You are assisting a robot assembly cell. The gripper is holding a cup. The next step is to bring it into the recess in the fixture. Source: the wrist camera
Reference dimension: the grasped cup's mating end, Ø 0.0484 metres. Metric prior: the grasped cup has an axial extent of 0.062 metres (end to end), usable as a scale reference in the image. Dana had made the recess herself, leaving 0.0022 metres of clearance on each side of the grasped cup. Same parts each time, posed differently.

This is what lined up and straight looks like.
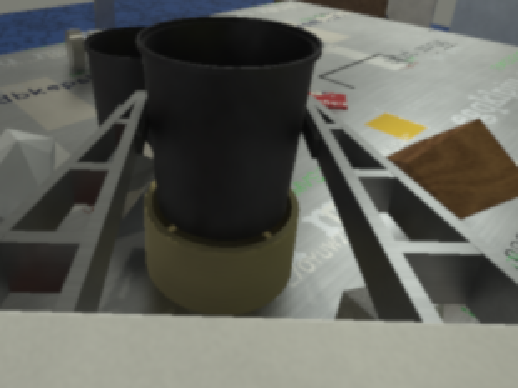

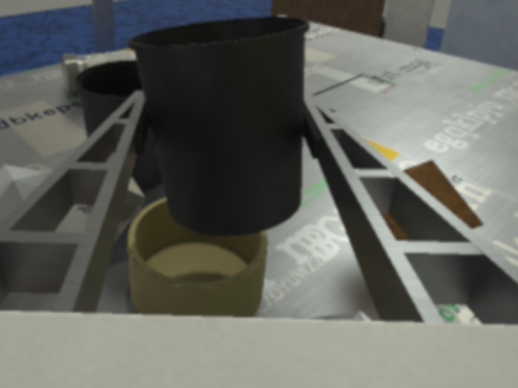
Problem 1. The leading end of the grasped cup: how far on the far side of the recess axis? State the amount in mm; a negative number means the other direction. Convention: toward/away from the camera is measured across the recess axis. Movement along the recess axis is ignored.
-13
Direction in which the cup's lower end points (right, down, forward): [0.11, 0.96, 0.26]

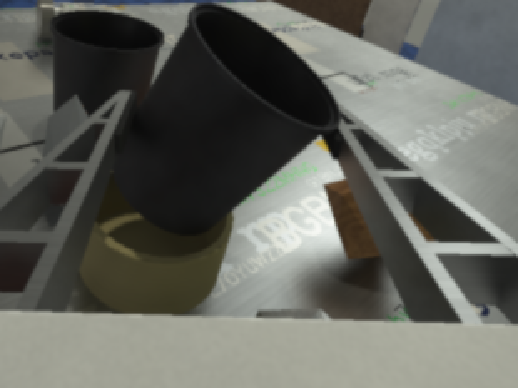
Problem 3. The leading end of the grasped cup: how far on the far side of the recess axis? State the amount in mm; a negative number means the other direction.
+3
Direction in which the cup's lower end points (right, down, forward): [-0.55, 0.70, 0.45]

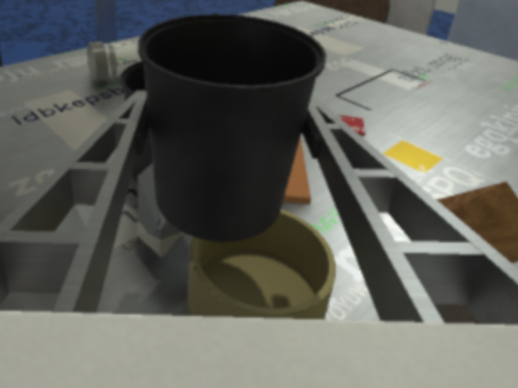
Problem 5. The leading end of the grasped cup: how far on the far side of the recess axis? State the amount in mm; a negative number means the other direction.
+1
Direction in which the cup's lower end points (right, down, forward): [-0.04, 0.88, 0.48]

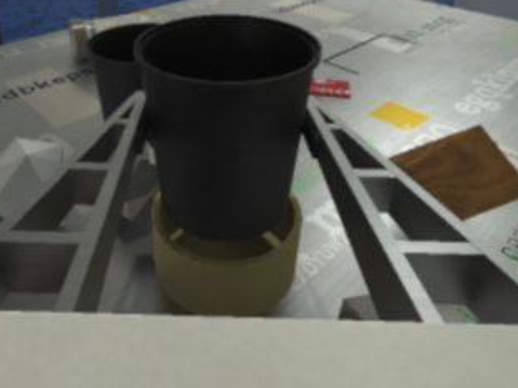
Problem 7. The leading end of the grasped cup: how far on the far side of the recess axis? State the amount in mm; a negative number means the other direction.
0
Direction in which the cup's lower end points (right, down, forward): [0.01, 0.88, 0.47]

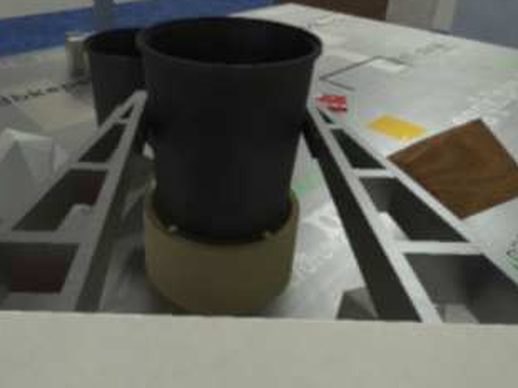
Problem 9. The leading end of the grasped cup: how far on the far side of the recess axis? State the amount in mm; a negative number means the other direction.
0
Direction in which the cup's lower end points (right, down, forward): [-0.02, 0.92, 0.39]

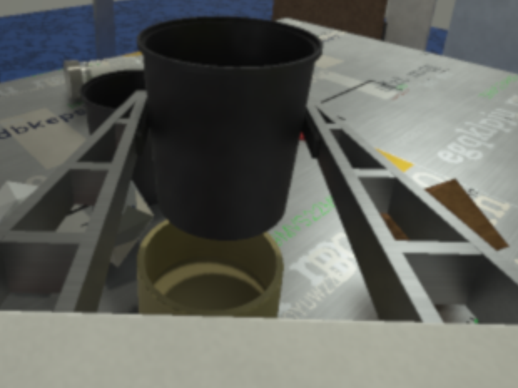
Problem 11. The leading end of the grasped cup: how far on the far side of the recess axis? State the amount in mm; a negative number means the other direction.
+2
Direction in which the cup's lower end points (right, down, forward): [-0.02, 0.92, 0.40]

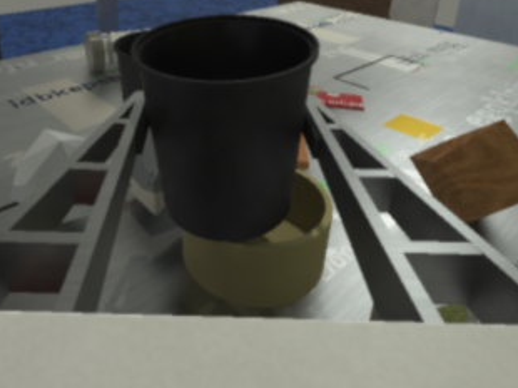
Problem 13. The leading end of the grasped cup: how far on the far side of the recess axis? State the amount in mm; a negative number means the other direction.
-6
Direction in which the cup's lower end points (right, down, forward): [0.05, 0.89, 0.46]
